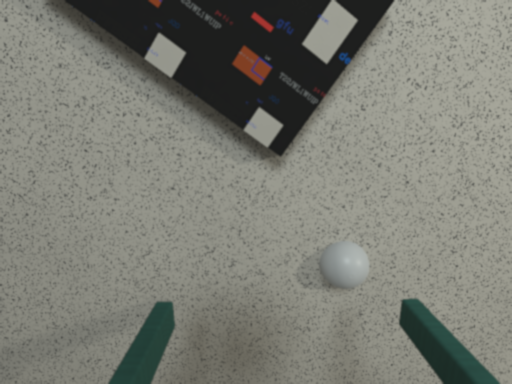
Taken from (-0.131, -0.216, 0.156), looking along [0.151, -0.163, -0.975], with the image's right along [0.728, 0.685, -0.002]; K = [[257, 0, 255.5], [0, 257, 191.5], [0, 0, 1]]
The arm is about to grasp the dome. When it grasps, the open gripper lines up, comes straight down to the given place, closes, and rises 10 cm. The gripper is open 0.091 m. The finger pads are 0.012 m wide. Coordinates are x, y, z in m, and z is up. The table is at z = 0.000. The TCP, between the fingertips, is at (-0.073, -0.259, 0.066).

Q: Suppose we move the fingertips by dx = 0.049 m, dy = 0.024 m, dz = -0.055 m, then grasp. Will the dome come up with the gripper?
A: No

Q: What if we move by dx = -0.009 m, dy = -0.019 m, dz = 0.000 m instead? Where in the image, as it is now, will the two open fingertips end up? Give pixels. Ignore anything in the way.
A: (127, 330) and (349, 328)

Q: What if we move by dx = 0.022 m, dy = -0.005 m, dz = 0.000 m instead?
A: (207, 354) and (425, 352)
